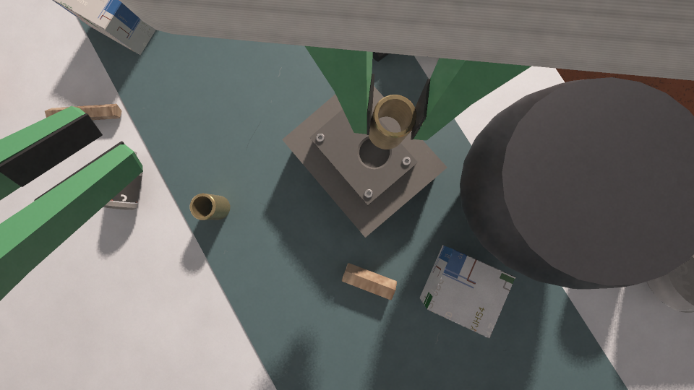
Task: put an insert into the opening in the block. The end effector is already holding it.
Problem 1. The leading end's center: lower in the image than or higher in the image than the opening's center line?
higher
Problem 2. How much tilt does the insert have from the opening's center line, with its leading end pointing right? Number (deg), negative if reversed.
-5
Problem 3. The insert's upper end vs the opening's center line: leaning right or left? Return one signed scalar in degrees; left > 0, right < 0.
-5
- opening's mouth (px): [374, 152]
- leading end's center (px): [386, 130]
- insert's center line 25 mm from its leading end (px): [394, 117]
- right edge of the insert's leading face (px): [405, 131]
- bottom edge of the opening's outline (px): [374, 167]
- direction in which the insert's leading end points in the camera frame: [-0.03, 0.06, 1.00]
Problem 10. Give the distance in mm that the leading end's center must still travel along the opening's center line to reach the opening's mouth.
Hard to tell when looking along the axis: roughly 32 to 55 mm. A side view would settle it.
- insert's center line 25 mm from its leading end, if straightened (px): [389, 116]
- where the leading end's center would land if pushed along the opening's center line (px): [382, 148]
